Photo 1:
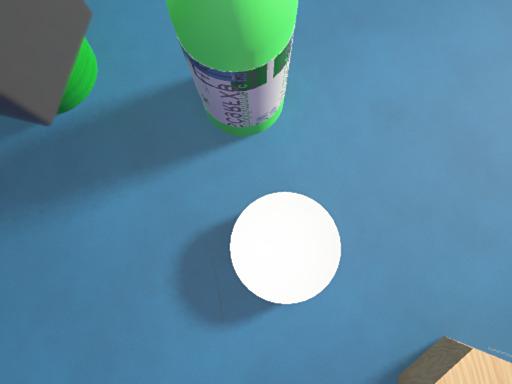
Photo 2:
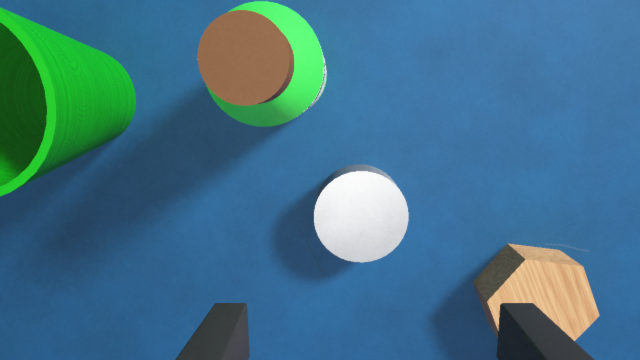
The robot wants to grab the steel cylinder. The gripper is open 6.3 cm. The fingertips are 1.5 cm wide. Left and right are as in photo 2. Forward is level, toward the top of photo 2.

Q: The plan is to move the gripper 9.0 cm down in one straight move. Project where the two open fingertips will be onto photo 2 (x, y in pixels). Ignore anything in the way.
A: (286, 224) and (424, 223)

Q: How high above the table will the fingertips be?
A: 6.2 cm

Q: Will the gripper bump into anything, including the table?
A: No

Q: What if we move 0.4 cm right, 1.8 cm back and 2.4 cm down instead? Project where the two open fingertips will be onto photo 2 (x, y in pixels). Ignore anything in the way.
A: (277, 342) and (477, 342)

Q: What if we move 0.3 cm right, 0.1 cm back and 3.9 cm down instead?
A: (278, 273) and (463, 272)
